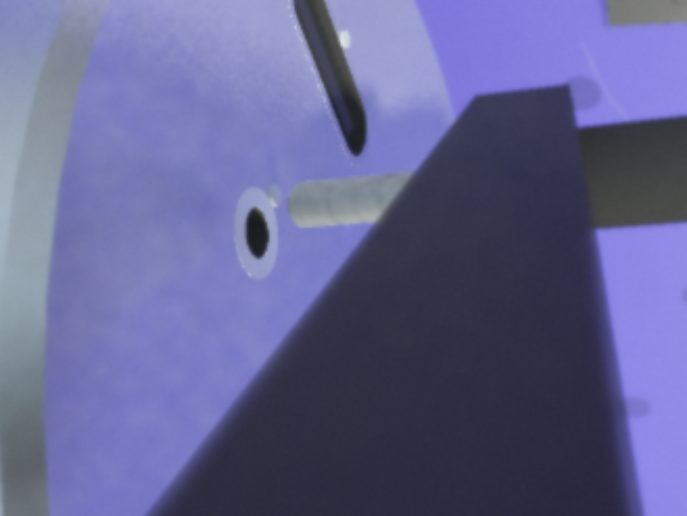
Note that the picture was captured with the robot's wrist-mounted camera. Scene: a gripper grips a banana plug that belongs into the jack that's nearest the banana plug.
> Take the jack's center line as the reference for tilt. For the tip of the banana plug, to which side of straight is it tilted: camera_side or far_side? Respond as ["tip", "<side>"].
["tip", "far_side"]
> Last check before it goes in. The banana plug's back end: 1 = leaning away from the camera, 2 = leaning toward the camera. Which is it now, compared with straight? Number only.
2
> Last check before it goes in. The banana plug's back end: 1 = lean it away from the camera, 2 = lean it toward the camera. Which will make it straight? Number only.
1
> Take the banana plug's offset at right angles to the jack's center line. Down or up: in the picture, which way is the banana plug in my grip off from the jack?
up
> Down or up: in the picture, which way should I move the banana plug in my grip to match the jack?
down
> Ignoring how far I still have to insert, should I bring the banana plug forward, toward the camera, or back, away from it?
I should bring it back.
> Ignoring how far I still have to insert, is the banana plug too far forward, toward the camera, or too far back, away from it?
It's too far forward.
